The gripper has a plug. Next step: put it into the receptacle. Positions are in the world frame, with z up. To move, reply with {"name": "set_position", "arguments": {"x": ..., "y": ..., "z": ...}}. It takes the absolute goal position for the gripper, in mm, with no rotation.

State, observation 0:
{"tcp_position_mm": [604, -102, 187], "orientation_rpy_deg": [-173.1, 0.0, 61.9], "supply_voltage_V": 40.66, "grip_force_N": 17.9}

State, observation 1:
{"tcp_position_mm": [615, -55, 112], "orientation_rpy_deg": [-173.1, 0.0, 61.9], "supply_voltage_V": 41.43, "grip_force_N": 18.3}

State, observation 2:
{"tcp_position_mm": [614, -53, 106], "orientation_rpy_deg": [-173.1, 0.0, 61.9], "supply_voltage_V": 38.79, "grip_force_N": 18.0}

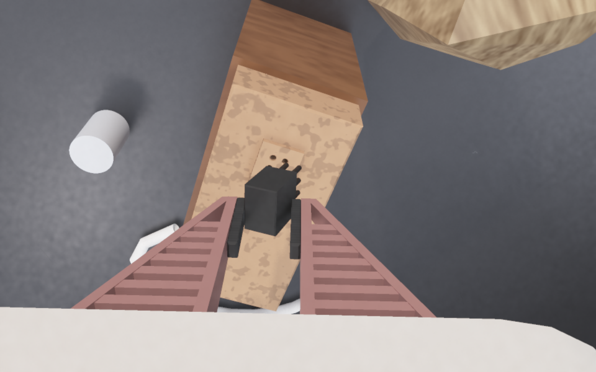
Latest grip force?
18.0 N
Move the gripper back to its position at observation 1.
{"name": "set_position", "arguments": {"x": 615, "y": -55, "z": 112}}
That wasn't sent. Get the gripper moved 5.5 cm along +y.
{"name": "set_position", "arguments": {"x": 614, "y": 2, "z": 106}}
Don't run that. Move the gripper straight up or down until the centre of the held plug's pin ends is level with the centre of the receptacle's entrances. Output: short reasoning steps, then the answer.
Now at [614, -53, 106]
Move by [0, 0, -13]
x: 614 + 0 = 614
y: -53 + 0 = -53
z: 106 - 13 = 93
=> {"name": "set_position", "arguments": {"x": 614, "y": -53, "z": 93}}
